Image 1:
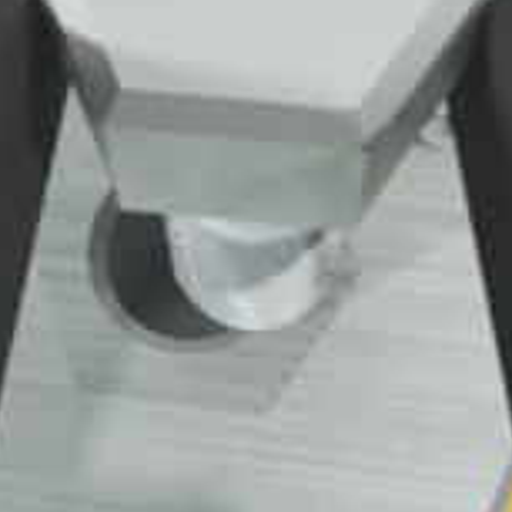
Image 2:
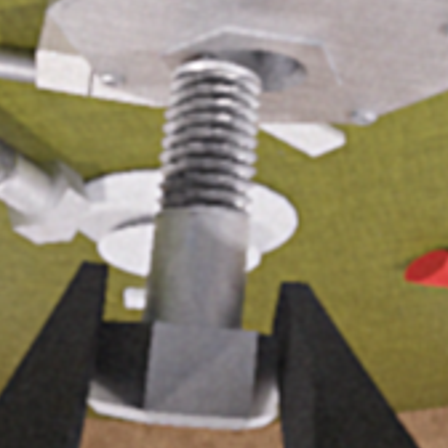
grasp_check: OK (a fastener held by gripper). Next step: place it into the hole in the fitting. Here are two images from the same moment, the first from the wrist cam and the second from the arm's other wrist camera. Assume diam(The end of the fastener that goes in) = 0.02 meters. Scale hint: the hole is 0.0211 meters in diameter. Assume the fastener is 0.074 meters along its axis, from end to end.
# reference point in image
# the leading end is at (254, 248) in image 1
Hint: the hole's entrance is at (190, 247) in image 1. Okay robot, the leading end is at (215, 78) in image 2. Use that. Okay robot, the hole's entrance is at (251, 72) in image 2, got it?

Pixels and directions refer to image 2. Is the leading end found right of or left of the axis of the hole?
left
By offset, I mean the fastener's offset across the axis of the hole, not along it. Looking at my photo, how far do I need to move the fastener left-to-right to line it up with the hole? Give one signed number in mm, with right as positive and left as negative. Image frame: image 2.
+7.7 mm
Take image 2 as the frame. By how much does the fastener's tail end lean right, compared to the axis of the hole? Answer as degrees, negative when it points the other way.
0
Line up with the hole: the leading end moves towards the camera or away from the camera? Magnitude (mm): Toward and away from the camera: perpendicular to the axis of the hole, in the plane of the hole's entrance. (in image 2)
away, 1.8 mm
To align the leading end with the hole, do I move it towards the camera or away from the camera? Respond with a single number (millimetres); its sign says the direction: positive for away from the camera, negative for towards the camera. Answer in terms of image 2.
1.8
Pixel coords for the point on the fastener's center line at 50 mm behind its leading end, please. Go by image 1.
(256, 66)
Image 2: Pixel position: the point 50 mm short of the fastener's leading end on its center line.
(193, 305)
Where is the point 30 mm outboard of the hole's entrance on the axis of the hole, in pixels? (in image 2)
(241, 202)
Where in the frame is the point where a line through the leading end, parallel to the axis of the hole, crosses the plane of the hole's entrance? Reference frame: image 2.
(216, 66)
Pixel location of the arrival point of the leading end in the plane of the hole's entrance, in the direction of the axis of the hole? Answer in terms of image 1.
(254, 256)
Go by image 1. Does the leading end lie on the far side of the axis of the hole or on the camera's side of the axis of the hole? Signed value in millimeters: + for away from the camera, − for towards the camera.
-1.6
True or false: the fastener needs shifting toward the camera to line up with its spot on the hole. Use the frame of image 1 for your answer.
False
